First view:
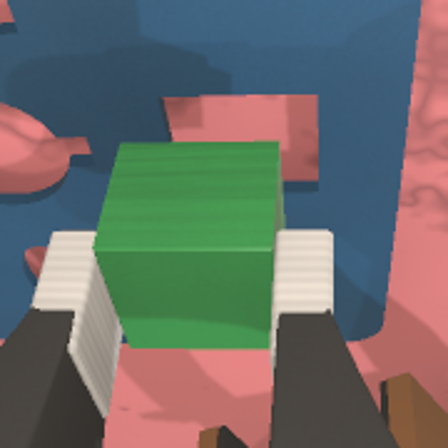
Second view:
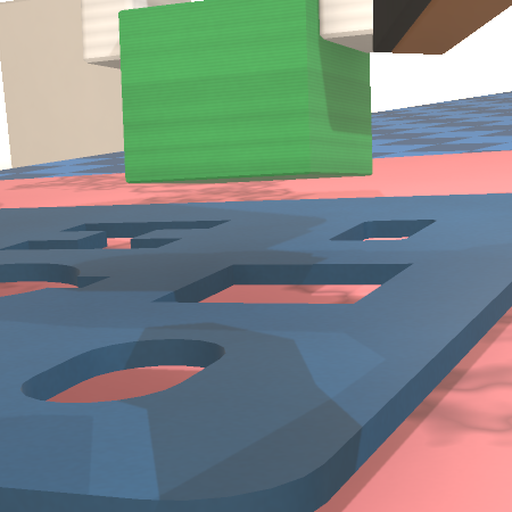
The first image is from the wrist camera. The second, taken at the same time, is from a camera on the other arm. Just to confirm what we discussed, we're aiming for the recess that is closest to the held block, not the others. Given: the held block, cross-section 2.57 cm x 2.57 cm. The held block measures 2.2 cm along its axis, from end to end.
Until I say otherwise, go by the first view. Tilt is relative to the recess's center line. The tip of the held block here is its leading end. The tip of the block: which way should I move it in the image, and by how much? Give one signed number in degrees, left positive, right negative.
2°

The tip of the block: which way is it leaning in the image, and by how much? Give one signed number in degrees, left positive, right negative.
-2°

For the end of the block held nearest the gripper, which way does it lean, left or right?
left

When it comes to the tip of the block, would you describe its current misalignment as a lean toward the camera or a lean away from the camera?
Away

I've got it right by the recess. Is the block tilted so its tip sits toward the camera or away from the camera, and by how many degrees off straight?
Tip away from the camera, 7°

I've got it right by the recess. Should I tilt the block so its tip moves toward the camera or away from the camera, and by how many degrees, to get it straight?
Tip toward the camera, 7°

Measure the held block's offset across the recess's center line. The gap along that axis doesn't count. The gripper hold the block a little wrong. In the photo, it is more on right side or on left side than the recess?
Left side

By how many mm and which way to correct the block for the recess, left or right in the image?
5.5 mm right

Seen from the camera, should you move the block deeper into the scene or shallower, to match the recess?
Deeper

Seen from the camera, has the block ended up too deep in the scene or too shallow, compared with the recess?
Too shallow

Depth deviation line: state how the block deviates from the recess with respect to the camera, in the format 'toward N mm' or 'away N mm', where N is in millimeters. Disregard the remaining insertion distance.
toward 2.3 mm
